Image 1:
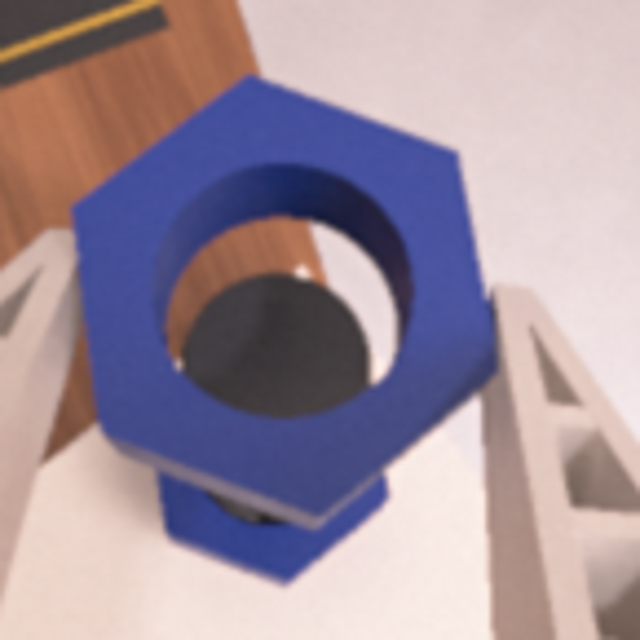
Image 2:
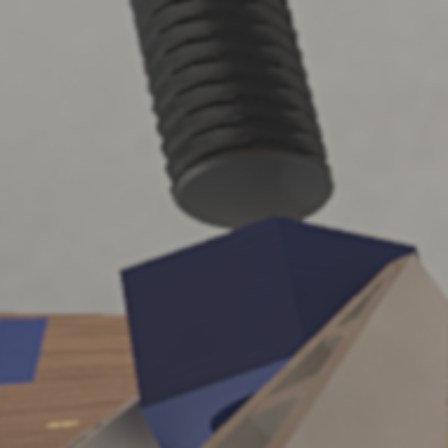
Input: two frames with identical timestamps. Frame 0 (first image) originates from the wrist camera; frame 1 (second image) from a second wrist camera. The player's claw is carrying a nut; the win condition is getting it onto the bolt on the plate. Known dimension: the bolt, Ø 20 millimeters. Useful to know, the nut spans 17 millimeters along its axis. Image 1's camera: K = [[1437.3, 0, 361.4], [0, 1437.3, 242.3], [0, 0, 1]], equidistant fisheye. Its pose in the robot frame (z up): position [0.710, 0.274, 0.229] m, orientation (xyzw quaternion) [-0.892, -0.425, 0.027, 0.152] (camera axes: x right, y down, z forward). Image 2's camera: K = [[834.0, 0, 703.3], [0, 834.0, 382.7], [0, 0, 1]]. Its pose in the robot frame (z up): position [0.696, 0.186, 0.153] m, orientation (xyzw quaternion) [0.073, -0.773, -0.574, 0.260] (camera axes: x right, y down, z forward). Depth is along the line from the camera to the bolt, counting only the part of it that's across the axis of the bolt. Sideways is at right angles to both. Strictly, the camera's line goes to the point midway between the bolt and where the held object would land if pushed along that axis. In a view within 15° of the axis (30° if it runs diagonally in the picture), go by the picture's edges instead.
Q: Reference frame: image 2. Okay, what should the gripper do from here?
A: Tilt the nut's rear end 2.4° further from the camera, pivoting on its leading end. Then guide it straight on.
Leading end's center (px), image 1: [281, 329]
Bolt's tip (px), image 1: [277, 362]
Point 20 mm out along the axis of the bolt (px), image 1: [282, 313]
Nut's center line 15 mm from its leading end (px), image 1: [283, 293]
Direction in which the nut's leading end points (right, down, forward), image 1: [-0.06, 0.25, 0.97]
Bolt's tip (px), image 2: [258, 197]
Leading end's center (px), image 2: [280, 290]
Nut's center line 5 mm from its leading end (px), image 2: [287, 325]
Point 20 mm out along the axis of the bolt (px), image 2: [290, 334]
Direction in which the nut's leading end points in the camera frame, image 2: [-0.31, -0.92, 0.25]
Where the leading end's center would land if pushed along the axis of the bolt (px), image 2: [258, 197]
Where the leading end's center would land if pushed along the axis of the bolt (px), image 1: [277, 361]
